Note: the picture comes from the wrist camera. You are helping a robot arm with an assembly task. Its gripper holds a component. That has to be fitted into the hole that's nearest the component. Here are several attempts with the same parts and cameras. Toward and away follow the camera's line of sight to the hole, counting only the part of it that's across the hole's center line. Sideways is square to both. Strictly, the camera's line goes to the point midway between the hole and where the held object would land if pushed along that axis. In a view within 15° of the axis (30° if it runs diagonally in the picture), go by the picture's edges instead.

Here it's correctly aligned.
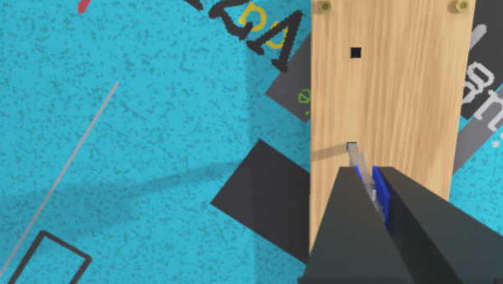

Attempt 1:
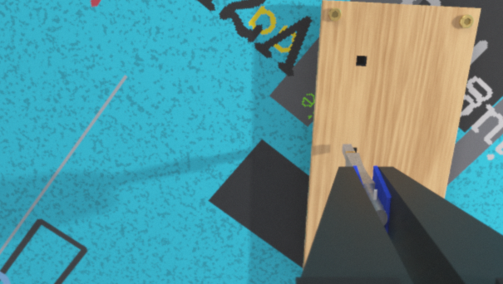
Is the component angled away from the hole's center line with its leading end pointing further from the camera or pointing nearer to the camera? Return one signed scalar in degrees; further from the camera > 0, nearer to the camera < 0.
-1
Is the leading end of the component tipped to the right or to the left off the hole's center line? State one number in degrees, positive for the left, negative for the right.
+3
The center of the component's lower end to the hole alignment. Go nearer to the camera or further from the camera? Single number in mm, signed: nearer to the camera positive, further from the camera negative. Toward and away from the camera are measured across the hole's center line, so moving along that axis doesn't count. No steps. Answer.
-4.5
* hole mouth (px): [351, 151]
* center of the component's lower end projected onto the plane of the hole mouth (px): [345, 144]

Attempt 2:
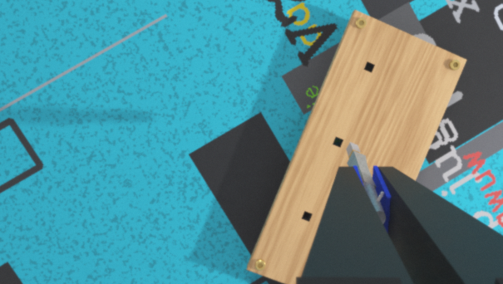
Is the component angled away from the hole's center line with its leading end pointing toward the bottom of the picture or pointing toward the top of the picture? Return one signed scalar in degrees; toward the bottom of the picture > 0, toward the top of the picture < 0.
-15
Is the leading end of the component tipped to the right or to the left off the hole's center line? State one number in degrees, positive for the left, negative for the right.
-5
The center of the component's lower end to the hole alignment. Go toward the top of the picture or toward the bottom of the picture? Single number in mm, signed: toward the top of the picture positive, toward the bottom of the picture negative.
-0.7
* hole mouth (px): [338, 142]
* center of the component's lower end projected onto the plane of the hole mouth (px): [339, 140]

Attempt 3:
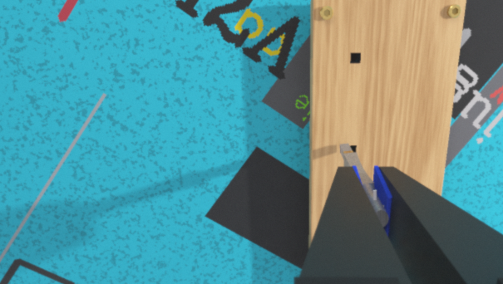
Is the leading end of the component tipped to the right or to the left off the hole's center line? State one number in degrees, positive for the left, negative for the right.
-3
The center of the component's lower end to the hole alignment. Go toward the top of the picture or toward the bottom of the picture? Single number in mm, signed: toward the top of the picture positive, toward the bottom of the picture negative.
-2.3
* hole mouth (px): [351, 150]
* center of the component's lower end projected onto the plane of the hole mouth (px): [342, 145]

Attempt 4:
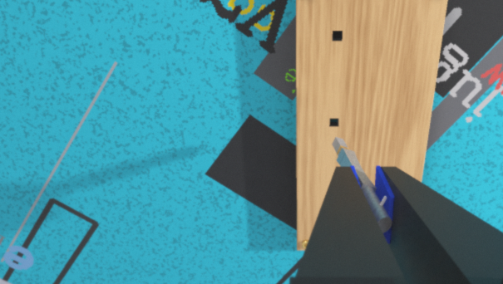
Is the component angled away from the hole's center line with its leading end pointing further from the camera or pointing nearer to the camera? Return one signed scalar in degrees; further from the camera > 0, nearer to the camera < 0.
-2
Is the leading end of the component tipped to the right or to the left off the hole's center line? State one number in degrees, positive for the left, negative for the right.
+8
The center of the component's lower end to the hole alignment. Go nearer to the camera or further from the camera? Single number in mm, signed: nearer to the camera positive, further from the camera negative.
+1.2
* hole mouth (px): [334, 122]
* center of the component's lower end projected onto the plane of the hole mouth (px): [333, 124]

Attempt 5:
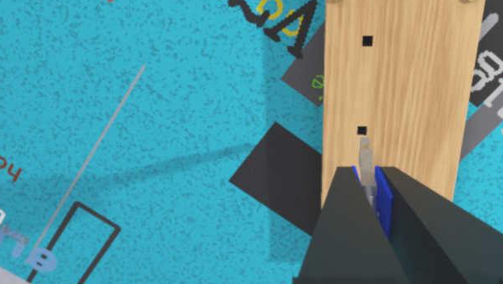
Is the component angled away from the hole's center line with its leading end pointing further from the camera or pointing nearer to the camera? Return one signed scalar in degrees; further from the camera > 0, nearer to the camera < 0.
-2
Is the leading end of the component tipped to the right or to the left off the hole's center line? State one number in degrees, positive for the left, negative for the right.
-4
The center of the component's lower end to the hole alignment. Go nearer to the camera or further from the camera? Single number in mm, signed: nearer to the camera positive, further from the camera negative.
+0.1
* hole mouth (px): [362, 130]
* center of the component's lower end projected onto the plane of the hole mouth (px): [362, 130]

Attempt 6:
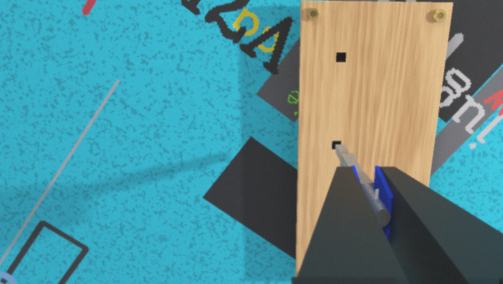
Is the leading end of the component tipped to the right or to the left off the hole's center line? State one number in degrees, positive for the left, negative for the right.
+7
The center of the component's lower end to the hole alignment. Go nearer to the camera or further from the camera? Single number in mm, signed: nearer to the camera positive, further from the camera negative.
-2.9
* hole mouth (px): [336, 145]
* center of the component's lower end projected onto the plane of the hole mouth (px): [337, 139]

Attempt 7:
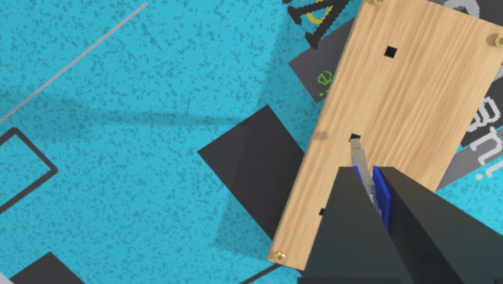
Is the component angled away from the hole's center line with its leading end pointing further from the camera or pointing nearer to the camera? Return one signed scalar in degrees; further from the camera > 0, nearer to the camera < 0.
-2
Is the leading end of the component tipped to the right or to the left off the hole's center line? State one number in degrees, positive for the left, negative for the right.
-1
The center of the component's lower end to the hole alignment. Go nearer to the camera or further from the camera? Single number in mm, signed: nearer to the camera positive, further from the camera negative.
-0.9
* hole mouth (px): [354, 138]
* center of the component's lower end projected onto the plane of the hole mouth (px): [352, 137]
